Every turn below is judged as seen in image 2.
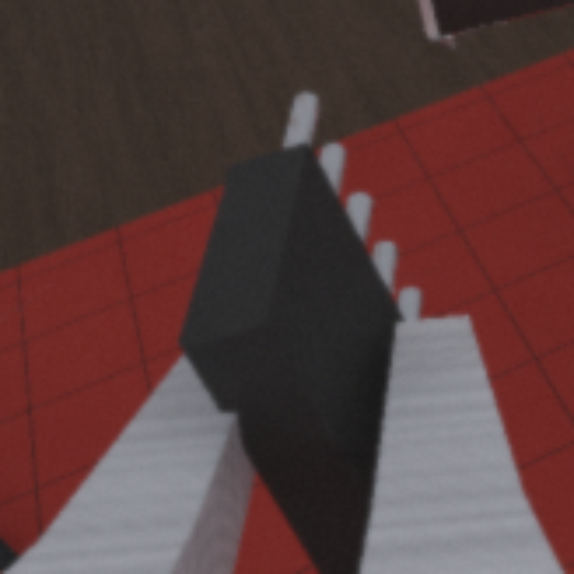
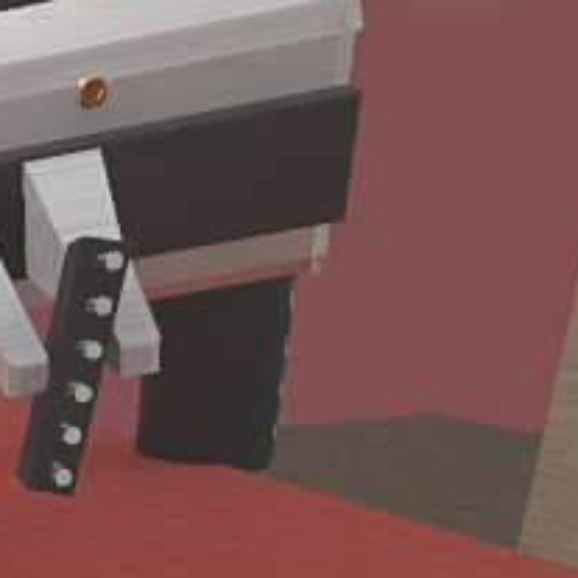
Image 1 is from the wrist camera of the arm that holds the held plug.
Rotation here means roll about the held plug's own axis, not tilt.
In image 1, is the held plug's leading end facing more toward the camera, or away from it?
away
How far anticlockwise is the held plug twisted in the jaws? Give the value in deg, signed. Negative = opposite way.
-18.5
